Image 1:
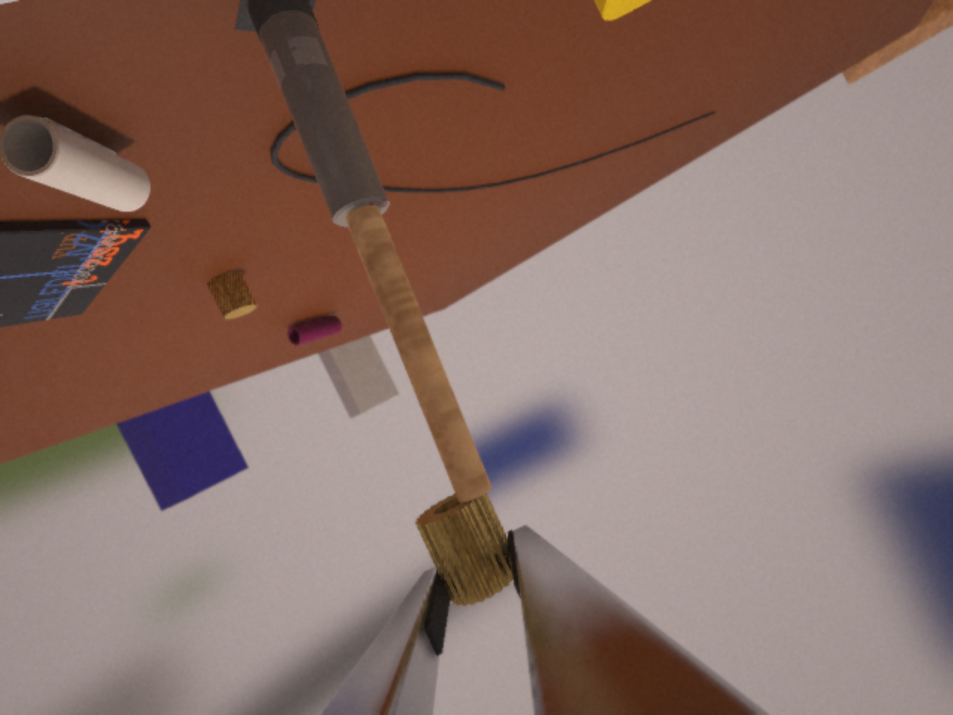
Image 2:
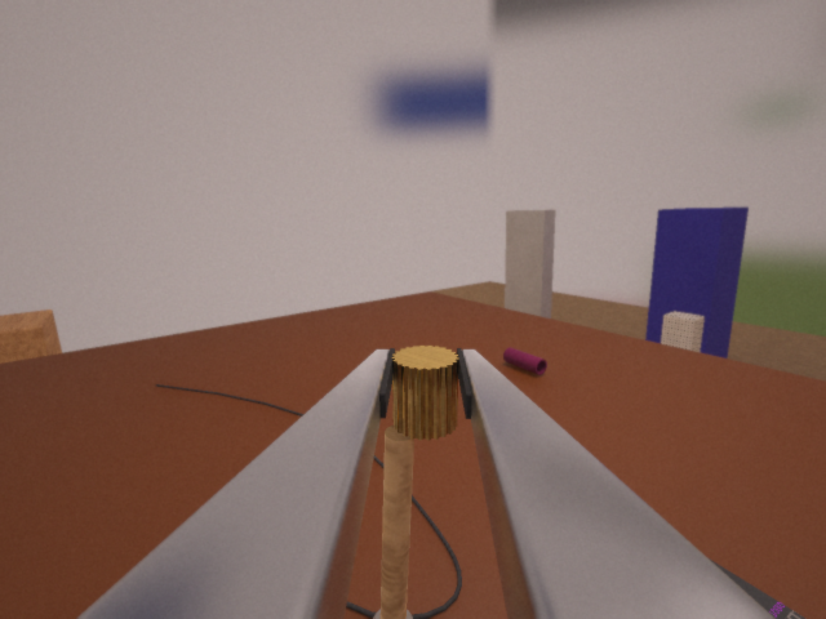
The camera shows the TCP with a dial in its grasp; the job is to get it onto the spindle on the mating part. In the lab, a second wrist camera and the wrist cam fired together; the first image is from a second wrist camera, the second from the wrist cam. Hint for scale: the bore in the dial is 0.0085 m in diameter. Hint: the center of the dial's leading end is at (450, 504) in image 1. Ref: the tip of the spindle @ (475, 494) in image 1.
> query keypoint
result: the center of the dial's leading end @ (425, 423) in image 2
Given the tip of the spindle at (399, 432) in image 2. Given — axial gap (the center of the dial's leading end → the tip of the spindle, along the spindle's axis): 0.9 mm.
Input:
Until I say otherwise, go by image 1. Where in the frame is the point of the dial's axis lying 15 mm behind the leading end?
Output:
(476, 562)
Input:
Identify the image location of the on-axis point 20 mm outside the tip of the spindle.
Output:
(508, 576)
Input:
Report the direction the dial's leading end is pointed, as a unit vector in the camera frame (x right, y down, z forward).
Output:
[-0.42, -0.91, 0.00]
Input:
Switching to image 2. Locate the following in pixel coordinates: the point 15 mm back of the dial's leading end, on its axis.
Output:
(425, 373)
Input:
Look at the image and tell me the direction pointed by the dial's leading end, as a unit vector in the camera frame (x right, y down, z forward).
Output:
[0.01, 0.97, 0.25]
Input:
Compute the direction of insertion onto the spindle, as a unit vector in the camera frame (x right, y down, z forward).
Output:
[-0.04, 0.96, 0.29]
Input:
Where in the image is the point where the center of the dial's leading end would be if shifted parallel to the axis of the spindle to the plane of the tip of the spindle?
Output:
(425, 425)
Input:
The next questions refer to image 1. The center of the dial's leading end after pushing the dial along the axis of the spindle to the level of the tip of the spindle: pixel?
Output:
(448, 501)
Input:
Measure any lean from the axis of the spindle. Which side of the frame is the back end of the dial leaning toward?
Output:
Right
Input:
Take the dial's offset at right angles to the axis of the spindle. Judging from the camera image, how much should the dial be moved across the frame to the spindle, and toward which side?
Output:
6.3 mm toward the right
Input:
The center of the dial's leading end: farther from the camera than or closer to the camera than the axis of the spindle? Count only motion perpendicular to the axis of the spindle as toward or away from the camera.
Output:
Farther
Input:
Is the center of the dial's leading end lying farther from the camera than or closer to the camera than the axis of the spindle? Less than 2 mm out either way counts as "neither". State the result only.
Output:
Farther
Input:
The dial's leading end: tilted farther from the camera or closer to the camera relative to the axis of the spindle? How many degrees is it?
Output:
Closer, 1°
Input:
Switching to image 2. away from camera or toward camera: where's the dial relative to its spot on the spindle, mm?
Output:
away from camera, 4.0 mm
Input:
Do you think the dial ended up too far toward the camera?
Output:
No
